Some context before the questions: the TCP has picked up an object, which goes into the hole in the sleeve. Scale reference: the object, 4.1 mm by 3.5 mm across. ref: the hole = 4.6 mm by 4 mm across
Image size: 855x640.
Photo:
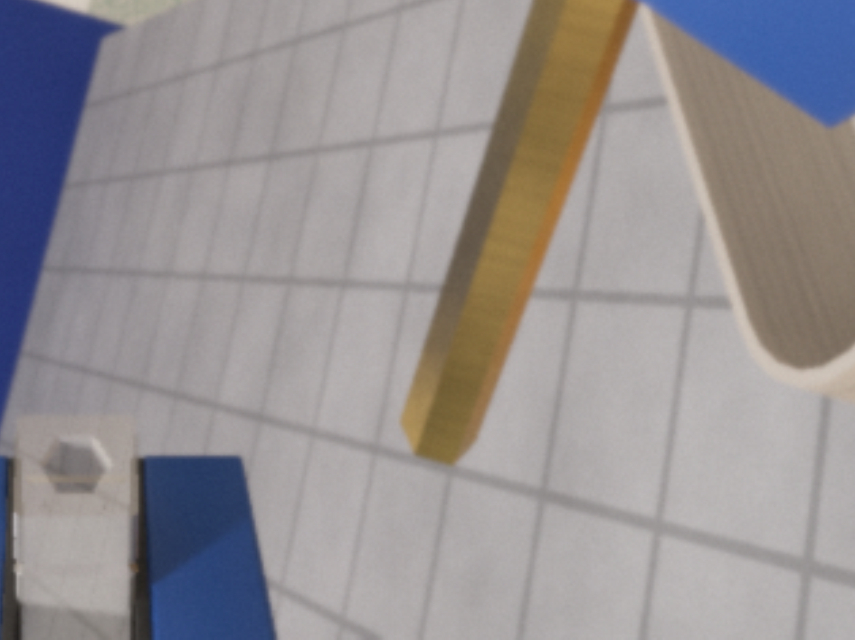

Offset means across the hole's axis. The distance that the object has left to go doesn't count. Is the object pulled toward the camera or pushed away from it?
pulled

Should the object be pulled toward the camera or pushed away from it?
pushed

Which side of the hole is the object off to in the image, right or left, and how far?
Right, 22 mm

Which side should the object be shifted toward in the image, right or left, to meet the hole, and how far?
Left, 22 mm

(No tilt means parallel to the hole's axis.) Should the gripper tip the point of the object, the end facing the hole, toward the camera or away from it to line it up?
Toward the camera

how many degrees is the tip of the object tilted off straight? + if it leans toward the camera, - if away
-3°

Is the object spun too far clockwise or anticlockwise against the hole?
clockwise

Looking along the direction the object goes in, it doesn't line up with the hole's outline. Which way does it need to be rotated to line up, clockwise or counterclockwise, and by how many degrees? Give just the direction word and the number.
counterclockwise 16

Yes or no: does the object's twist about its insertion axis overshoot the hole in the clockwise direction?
Yes

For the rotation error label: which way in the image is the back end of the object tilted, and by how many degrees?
Right, 3°

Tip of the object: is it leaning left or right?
Left.
